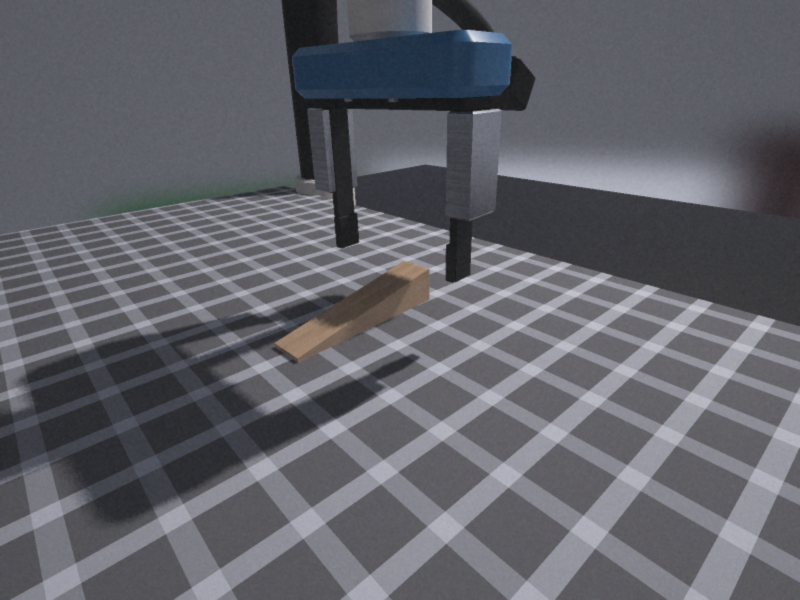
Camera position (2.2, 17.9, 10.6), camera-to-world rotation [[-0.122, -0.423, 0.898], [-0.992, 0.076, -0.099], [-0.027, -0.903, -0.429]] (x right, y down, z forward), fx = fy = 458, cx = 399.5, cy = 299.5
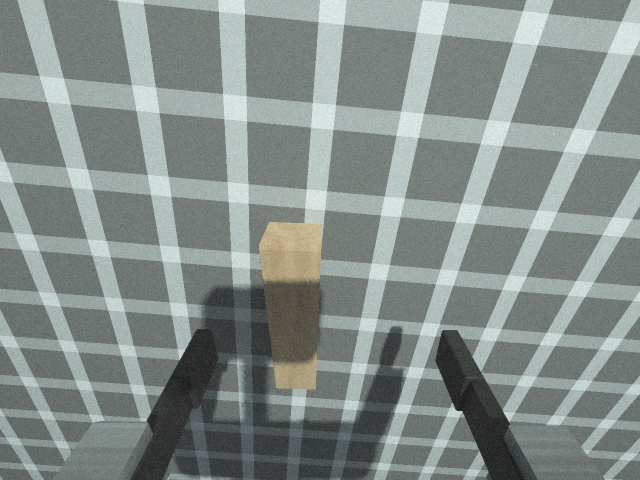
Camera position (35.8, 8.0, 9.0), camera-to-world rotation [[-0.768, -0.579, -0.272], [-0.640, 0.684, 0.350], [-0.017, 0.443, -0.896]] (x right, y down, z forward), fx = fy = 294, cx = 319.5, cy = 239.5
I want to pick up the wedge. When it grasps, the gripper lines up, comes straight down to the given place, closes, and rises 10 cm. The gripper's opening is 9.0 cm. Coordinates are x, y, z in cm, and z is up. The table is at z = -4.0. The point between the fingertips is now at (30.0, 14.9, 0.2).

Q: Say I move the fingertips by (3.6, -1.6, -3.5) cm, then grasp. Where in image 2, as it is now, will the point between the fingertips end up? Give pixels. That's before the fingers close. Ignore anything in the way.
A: (289, 230)

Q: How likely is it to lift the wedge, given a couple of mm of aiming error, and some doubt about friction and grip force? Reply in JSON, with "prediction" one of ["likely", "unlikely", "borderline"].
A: {"prediction": "likely"}

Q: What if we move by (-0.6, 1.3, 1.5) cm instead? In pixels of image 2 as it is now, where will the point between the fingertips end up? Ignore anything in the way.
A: (316, 402)

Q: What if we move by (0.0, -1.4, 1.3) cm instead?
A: (352, 349)

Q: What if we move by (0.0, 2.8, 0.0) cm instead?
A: (284, 380)

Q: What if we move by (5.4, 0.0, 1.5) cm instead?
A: (191, 297)
